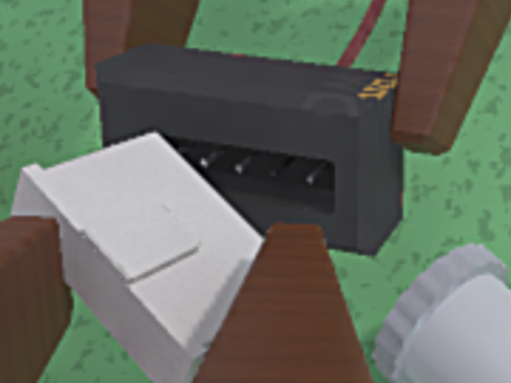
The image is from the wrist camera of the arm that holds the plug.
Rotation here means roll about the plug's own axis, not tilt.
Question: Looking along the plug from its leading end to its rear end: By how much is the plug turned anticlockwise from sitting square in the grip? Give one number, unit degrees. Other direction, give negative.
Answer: 27
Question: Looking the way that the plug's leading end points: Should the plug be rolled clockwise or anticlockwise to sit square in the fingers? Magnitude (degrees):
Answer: anticlockwise, 27 degrees
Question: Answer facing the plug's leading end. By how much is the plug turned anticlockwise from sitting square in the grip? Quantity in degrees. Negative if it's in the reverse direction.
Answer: 27
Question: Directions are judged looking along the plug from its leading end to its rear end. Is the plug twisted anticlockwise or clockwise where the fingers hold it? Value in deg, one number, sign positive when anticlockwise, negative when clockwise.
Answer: 27
